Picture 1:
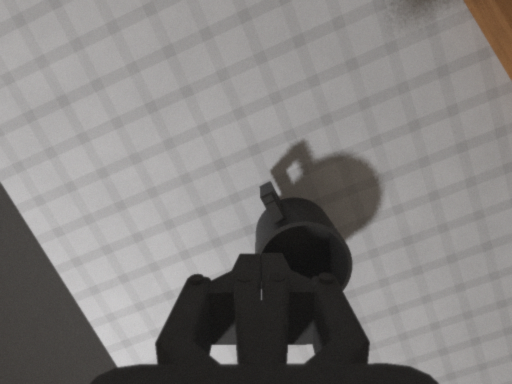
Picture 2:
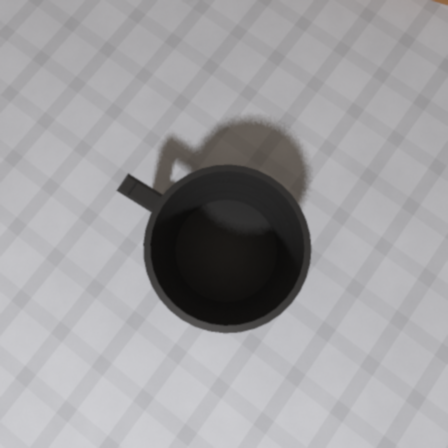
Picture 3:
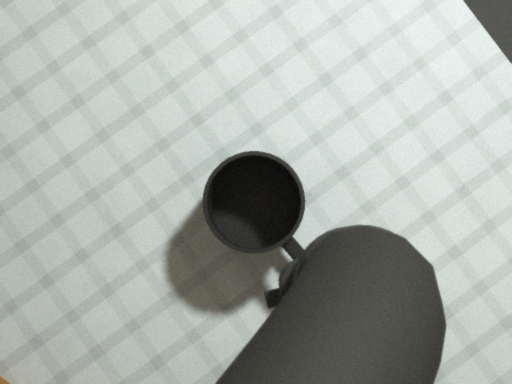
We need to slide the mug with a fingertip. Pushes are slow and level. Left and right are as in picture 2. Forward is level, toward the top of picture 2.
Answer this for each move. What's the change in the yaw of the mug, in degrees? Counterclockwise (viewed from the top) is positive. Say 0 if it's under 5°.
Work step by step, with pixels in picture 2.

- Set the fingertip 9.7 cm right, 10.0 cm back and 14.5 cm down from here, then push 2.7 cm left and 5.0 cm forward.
Center of mass: (219, 244)
Path: (286, 366) to (236, 272)
Looking along the push, its line passes 0.1 cm right of the center of mass.
That leaves almost no lever to turn it.
Answer: 0
